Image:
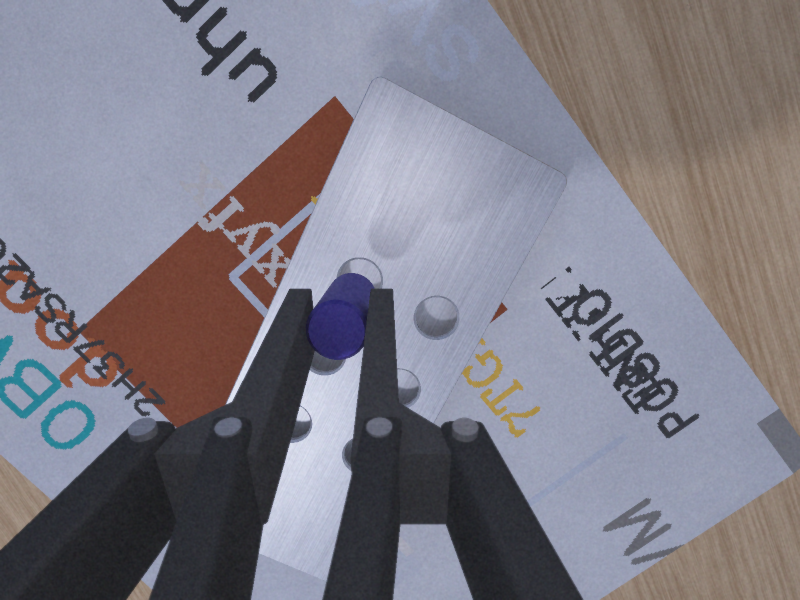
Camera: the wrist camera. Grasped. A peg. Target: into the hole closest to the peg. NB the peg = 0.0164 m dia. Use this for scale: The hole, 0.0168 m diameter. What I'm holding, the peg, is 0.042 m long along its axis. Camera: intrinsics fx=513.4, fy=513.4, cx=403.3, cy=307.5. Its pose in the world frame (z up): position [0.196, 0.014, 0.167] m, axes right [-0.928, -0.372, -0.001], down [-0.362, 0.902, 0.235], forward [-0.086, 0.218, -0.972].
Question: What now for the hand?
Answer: It's lined up and straight, so guide it straight in.
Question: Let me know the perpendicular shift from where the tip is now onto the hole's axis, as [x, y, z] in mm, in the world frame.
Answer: [0.0, 0.1, 0.0]
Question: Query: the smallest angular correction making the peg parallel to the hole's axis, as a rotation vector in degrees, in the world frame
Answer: [0, 0, 0]
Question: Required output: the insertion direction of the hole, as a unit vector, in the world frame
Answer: [0.00, 0.00, -1.00]
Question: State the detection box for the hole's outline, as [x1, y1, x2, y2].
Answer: [338, 259, 380, 301]
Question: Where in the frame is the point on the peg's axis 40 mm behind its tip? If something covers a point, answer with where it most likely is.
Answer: [337, 328]
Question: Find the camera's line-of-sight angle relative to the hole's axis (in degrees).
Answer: 12°
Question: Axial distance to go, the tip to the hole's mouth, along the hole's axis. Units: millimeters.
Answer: Hard to tell when looking along the axis: about 17 to 38 mm. A look from the side would settle it.
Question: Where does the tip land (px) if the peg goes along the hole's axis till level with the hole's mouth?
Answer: [359, 280]
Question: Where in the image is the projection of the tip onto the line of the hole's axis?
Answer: [352, 296]
